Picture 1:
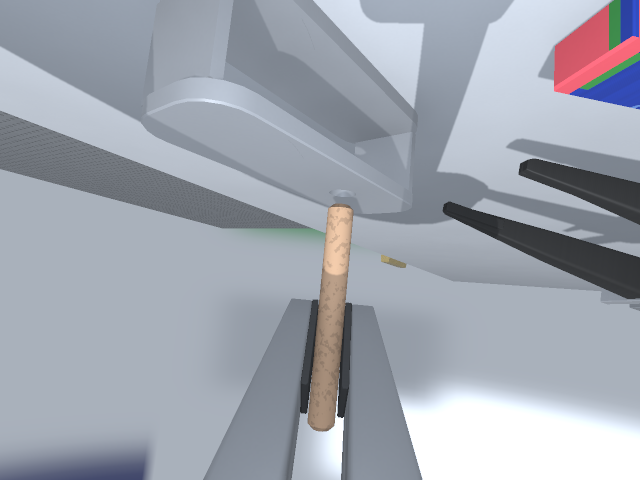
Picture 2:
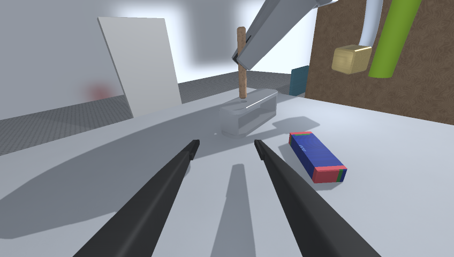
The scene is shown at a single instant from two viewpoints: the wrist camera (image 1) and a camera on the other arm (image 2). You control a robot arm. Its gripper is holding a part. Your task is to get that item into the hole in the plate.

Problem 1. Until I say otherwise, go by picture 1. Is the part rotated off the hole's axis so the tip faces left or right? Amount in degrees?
0°
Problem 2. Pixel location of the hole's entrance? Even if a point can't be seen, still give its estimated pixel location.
(342, 193)
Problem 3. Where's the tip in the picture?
(341, 205)
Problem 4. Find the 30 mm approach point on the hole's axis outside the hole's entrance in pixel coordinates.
(334, 283)
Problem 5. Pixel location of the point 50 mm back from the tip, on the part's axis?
(326, 359)
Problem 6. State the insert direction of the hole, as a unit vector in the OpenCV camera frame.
[0.09, -0.99, 0.11]
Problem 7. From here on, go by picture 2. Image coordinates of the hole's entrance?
(243, 101)
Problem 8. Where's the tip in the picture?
(243, 98)
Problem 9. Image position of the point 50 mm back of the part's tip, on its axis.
(241, 50)
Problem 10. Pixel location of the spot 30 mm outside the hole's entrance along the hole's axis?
(242, 75)
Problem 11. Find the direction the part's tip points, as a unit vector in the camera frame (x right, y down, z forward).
[0.07, 0.89, 0.45]
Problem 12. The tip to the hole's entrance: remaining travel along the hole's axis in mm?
4.1 mm
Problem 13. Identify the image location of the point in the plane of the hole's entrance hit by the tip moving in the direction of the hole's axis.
(243, 101)
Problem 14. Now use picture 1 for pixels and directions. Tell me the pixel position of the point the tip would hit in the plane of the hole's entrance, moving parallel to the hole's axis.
(342, 193)
